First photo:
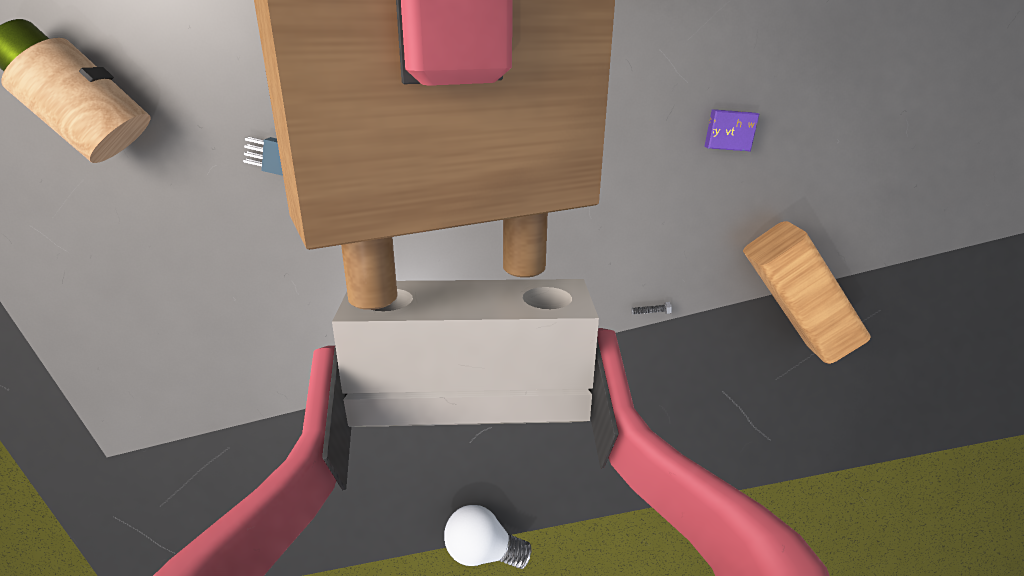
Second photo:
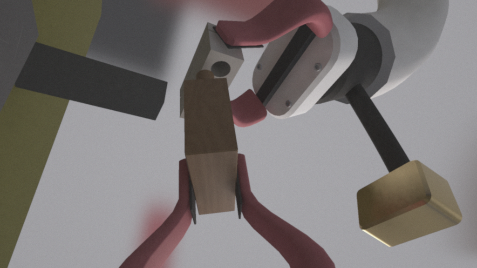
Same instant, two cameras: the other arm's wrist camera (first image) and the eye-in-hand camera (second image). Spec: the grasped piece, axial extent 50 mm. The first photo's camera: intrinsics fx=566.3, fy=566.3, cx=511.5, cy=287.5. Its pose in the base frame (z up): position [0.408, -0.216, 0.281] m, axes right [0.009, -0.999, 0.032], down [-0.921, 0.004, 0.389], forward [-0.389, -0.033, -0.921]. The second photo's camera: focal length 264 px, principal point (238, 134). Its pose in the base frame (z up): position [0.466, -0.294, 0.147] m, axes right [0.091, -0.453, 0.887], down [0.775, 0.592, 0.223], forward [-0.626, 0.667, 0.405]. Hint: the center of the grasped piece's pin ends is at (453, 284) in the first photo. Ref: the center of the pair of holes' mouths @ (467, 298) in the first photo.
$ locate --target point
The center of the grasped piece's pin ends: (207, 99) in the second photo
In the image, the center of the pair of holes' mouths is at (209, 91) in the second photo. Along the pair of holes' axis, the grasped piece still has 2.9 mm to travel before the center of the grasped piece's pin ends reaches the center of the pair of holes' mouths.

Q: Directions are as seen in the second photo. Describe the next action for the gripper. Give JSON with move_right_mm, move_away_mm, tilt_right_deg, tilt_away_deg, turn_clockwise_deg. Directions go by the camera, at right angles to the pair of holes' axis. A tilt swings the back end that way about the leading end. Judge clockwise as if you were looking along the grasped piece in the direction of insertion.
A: {"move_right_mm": 1.3, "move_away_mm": -2.3, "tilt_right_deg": 0, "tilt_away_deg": 0, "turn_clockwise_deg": 25}
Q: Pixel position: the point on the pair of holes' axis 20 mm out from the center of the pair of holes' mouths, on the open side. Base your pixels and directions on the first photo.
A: (465, 194)
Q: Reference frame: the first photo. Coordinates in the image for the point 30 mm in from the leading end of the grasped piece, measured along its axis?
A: (446, 117)
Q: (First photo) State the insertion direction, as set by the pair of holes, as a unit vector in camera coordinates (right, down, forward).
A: [-0.01, 0.90, 0.43]
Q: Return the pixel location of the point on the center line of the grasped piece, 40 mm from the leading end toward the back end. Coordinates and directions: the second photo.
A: (213, 167)
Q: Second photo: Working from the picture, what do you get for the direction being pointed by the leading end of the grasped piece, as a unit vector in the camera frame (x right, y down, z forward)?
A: [-0.13, -0.78, 0.61]
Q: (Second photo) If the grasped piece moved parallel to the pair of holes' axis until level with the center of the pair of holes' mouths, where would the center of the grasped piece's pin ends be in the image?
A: (206, 95)
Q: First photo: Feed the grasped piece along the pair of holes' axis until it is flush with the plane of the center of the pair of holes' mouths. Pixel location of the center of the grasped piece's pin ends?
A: (453, 298)
